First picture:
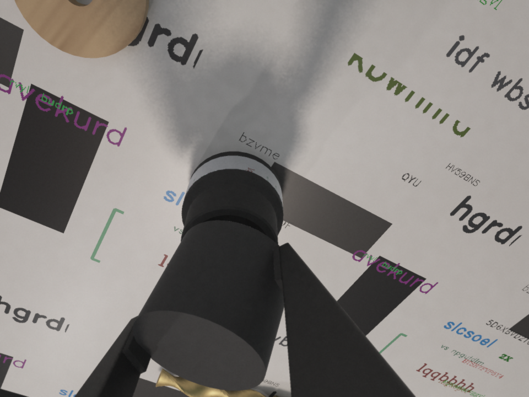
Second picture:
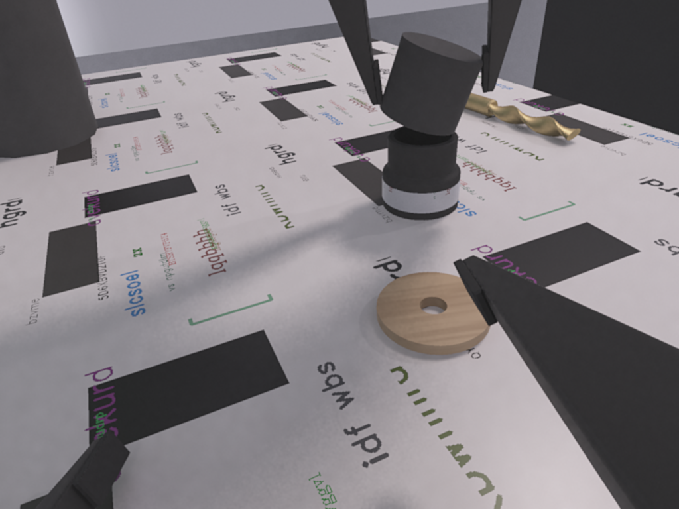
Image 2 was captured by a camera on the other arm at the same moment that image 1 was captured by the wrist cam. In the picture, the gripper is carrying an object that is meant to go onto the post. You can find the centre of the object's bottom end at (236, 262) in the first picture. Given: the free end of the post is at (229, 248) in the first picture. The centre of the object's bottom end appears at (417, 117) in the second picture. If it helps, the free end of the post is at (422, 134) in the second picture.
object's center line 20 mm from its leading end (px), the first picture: (213, 315)
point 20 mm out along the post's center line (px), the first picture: (224, 291)
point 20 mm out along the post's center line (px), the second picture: (424, 91)
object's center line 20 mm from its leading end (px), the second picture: (433, 74)
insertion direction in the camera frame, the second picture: [0.06, 0.83, 0.56]
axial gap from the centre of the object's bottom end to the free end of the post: 8.0 mm
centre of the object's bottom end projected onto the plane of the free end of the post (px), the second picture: (416, 134)
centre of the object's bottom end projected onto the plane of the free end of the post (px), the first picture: (237, 246)
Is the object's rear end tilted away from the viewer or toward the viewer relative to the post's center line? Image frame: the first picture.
away
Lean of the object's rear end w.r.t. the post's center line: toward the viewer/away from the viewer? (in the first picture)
away
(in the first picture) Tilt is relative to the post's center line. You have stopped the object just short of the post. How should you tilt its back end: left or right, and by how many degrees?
Right, 14.5°
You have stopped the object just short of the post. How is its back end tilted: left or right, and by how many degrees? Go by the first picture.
Left, 14.5°
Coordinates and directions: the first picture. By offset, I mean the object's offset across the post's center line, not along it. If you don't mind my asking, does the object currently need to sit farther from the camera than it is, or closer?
farther
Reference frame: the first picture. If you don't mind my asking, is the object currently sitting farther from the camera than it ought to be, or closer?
closer
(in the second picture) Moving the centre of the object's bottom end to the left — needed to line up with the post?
no
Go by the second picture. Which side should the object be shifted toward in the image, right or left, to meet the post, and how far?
Right, 2.7 mm
